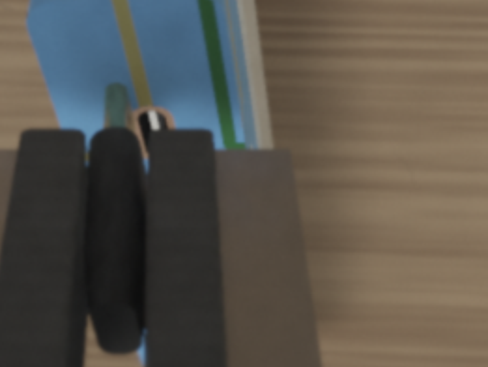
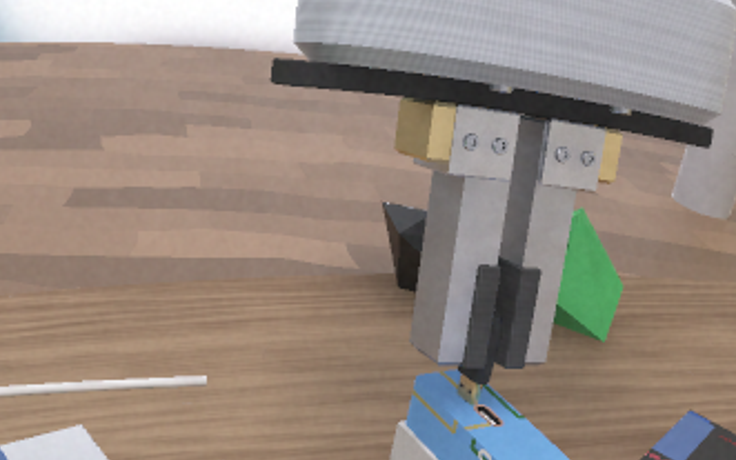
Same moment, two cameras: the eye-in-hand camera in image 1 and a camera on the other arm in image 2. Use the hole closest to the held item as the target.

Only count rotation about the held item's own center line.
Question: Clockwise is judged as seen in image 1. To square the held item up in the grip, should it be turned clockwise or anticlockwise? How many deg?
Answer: Clockwise, 7°
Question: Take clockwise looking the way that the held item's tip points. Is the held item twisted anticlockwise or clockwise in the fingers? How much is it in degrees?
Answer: Anticlockwise, 7°
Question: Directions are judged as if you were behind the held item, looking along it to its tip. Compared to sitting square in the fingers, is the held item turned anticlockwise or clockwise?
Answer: Anticlockwise
